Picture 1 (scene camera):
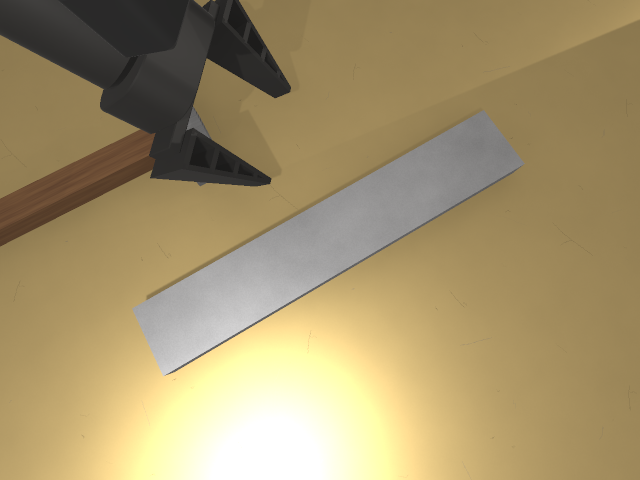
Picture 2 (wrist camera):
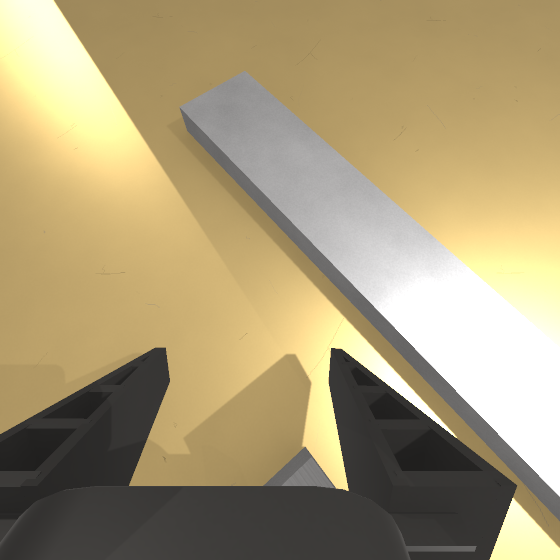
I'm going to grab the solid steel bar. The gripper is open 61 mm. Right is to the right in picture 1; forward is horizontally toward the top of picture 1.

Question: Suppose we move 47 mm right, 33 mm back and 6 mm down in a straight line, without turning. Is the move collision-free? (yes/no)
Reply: no
